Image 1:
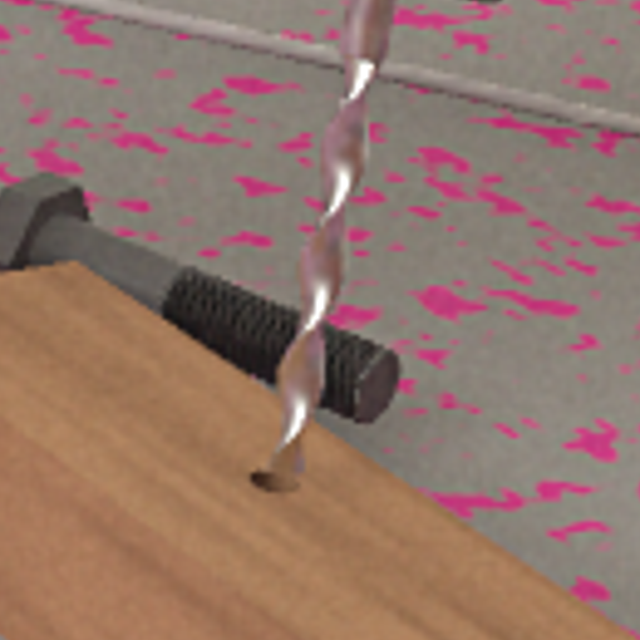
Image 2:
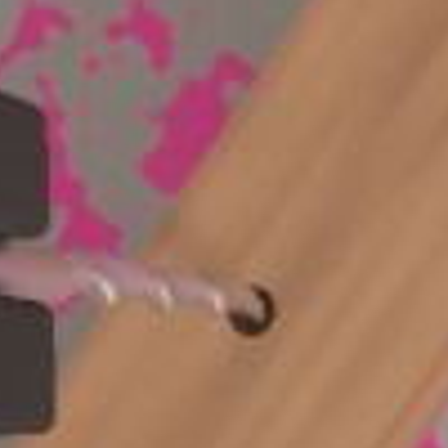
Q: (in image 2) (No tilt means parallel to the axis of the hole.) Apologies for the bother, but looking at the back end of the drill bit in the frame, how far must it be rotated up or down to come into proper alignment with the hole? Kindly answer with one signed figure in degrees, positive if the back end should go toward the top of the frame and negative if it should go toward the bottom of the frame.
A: +2°

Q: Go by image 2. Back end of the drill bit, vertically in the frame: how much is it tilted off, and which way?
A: 2°, down

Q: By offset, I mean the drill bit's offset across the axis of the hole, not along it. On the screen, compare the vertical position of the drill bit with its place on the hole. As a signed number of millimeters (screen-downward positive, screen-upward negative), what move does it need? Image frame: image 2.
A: +0.7 mm

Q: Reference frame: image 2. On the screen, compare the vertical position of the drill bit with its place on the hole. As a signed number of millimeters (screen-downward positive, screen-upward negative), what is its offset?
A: -0.7 mm

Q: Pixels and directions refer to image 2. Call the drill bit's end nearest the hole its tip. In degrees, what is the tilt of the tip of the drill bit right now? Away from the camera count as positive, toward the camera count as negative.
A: -6°

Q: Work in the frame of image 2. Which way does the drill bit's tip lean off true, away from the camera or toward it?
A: Toward

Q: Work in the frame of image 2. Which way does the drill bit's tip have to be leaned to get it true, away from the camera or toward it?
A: Away
